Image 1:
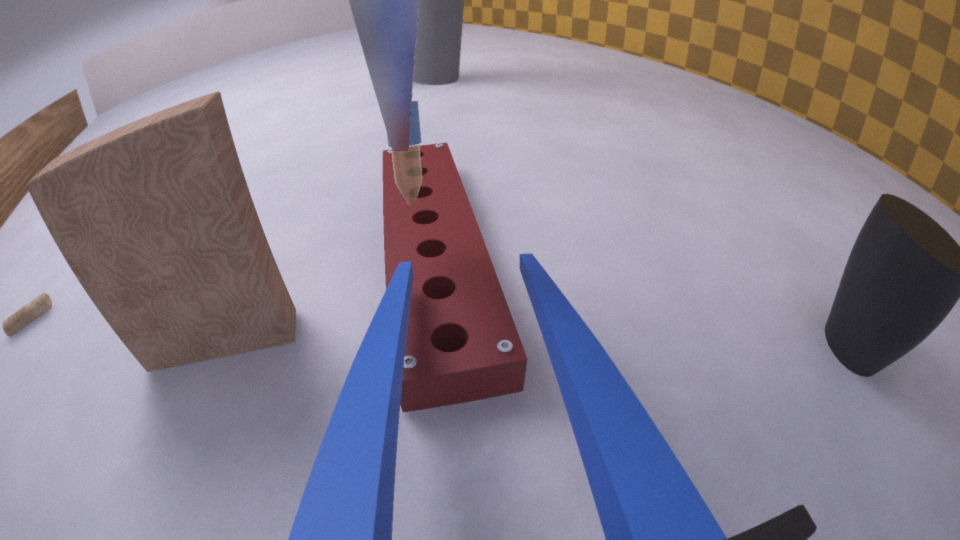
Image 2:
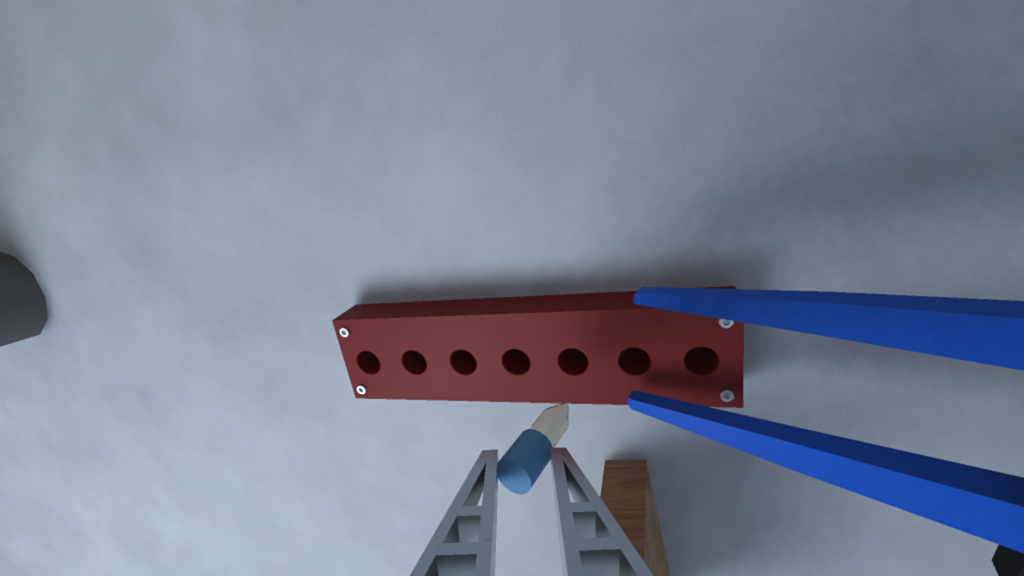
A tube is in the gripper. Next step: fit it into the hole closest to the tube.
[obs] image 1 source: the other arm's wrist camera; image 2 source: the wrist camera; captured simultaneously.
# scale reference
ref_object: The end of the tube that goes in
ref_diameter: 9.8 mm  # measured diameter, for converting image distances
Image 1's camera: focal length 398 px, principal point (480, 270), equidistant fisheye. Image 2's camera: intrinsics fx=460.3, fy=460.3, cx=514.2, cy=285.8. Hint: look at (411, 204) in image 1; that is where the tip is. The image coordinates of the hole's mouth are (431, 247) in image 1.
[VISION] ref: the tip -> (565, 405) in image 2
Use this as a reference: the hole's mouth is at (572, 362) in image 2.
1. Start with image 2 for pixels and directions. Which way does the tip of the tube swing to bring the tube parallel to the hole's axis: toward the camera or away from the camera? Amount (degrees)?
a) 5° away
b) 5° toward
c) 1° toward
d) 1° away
a

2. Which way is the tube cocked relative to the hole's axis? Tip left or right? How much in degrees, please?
Right, 13°

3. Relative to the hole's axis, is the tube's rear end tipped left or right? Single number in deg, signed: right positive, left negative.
-13

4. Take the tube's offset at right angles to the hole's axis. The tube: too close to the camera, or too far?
Too far
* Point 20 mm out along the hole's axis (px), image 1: (426, 204)
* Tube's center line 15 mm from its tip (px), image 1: (406, 163)
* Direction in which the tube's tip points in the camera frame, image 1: [0.05, 0.89, 0.45]
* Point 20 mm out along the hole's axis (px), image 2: (564, 390)
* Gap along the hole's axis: 21 mm
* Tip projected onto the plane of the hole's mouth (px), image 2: (574, 374)
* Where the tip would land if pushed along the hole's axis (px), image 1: (417, 249)
